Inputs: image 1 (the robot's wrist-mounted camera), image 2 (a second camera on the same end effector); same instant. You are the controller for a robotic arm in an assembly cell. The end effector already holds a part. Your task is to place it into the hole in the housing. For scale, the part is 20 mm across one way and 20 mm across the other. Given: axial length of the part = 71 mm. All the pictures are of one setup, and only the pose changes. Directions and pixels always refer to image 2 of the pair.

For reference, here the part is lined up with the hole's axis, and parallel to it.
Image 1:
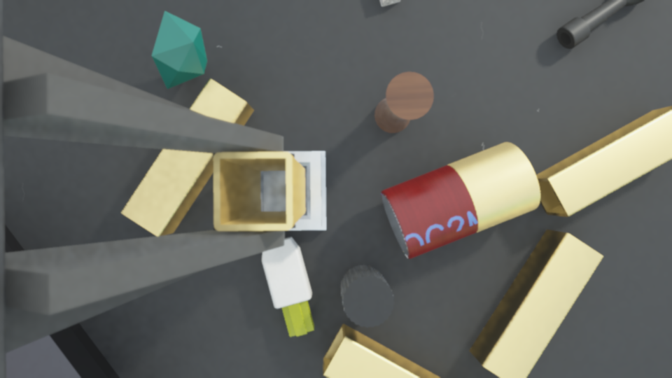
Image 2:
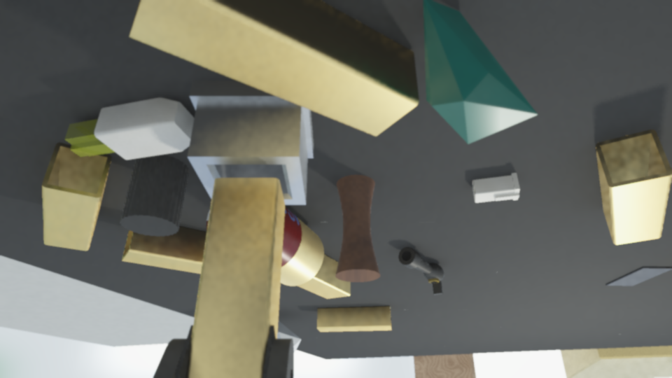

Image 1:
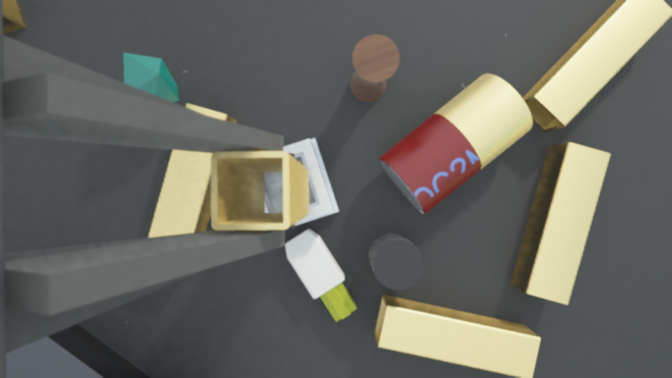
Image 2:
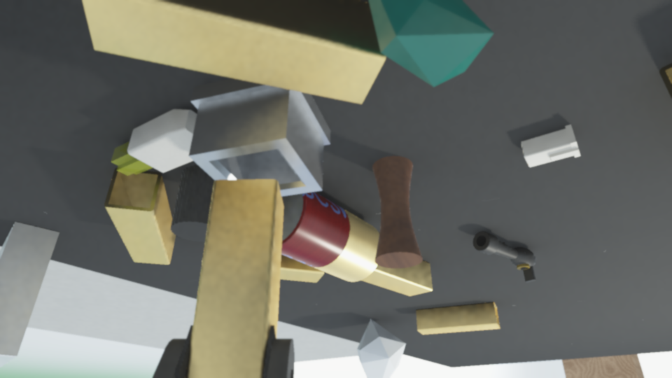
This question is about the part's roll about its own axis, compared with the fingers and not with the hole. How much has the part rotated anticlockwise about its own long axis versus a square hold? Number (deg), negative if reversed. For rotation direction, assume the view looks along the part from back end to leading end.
0
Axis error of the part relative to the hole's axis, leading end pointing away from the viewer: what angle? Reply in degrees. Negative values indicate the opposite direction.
1
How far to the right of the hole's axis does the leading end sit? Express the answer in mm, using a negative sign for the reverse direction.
-2
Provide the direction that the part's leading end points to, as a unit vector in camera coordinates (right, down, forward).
[-0.01, -0.87, 0.49]
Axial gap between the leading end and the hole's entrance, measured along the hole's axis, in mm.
7 mm

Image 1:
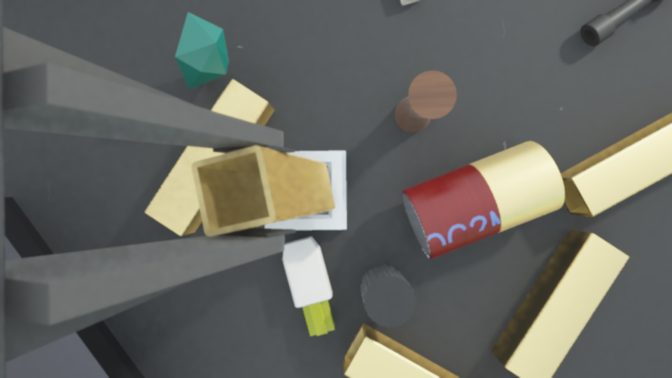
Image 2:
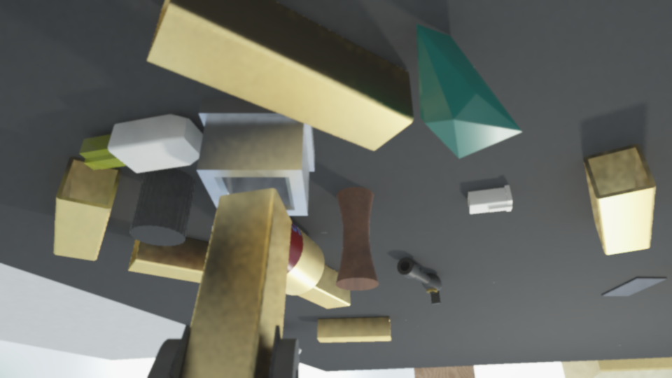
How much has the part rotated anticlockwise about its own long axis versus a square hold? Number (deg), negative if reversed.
12
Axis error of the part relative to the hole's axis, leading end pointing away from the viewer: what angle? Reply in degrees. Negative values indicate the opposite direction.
12
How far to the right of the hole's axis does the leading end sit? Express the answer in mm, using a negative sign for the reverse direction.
0
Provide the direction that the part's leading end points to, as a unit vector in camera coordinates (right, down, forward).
[0.00, -0.75, 0.66]
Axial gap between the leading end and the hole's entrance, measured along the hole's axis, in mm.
5 mm

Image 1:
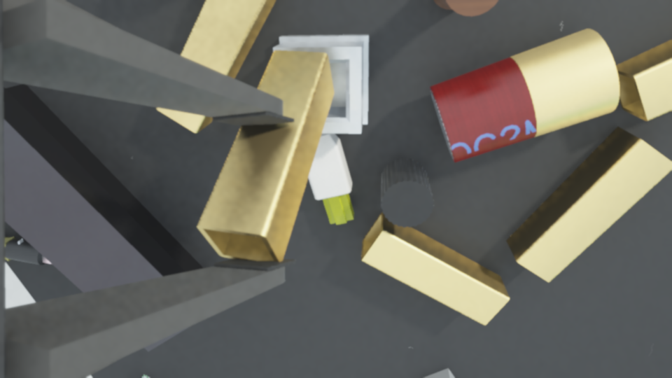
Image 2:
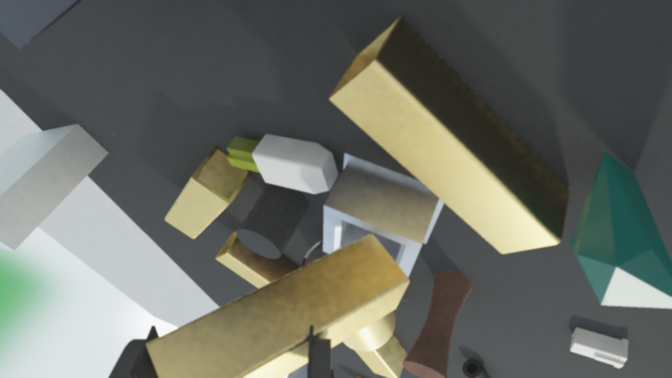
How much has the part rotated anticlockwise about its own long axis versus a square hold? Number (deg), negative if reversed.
-13
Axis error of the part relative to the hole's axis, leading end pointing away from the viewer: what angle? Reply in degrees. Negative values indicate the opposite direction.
8
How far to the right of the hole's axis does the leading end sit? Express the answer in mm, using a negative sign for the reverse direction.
8
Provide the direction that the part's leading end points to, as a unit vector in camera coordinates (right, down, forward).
[0.83, -0.34, 0.45]
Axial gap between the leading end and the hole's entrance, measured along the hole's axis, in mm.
8 mm

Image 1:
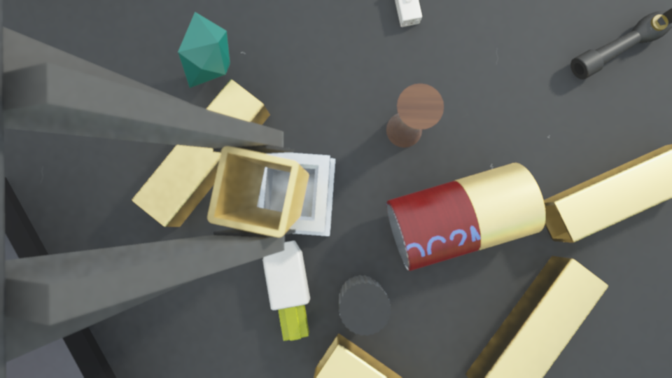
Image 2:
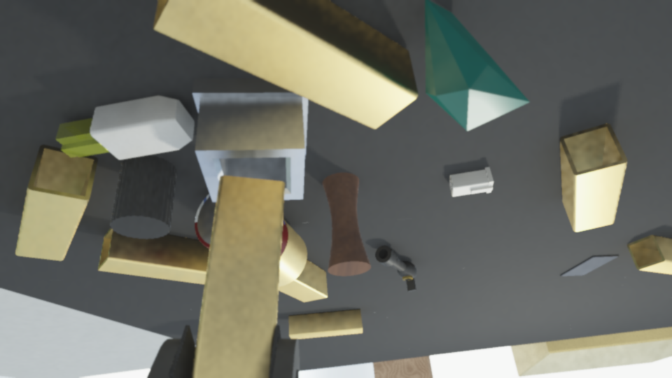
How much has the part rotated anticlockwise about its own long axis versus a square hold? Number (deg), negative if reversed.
-13
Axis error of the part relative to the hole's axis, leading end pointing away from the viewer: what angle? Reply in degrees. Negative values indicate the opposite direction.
-2
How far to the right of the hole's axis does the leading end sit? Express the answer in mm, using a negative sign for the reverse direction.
-1
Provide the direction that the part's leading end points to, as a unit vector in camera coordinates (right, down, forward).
[0.00, -0.89, 0.46]
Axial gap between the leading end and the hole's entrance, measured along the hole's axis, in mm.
7 mm
